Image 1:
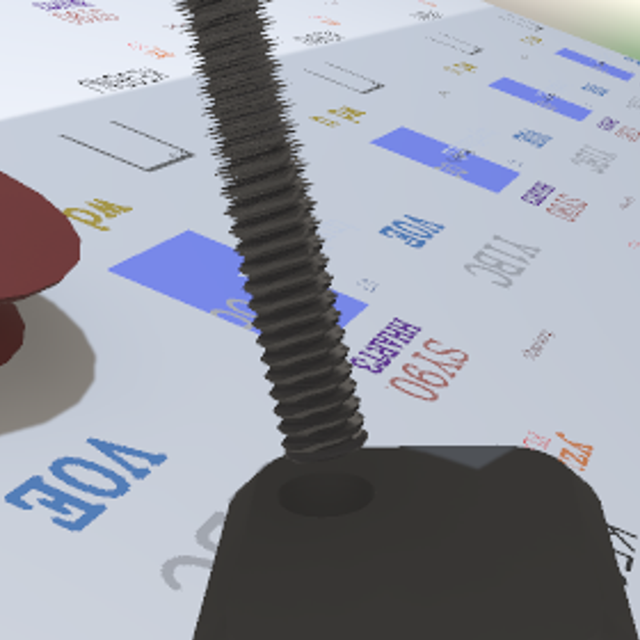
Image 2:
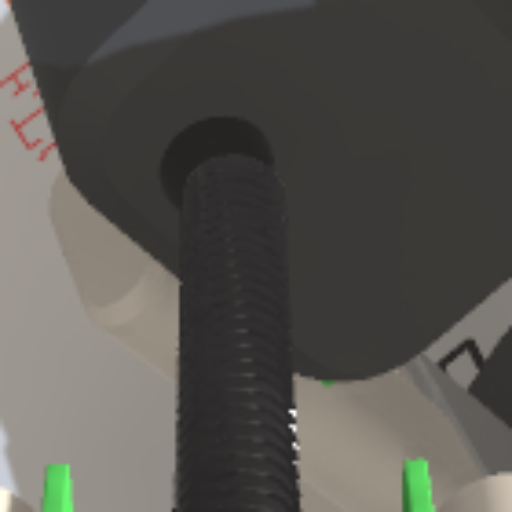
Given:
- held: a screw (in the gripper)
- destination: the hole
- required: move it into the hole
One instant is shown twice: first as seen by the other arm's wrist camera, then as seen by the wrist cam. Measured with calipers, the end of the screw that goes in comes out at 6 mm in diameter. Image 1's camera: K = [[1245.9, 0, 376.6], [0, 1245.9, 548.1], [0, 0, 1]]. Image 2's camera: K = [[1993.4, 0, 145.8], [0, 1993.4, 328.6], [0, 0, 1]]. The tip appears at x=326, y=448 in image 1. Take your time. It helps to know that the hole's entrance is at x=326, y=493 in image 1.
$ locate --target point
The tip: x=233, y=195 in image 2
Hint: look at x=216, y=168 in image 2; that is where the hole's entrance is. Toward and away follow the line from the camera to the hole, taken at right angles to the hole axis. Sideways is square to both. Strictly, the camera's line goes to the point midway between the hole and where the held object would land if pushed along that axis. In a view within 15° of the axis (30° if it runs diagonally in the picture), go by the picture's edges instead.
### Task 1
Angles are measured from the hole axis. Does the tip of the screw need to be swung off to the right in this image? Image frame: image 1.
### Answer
No.
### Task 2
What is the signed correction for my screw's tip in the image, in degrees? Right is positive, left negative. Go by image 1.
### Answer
-10°
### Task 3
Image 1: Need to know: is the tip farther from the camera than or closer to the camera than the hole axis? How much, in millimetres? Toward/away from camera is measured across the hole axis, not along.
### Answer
0 mm
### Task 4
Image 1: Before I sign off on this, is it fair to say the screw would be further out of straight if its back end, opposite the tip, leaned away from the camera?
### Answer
Yes
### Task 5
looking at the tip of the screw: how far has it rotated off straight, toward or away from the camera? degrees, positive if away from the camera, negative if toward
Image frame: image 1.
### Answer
-8°
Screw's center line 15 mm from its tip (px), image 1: x=275, y=226
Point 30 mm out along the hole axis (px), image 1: x=302, y=28
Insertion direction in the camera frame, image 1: [0.02, 0.87, 0.50]
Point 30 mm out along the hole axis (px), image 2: x=359, y=480
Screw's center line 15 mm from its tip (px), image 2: x=235, y=351
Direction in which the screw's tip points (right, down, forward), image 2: [0.03, -0.58, 0.81]
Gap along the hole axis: 3 mm
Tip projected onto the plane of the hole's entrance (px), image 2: x=220, y=166
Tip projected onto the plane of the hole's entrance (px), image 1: x=329, y=494
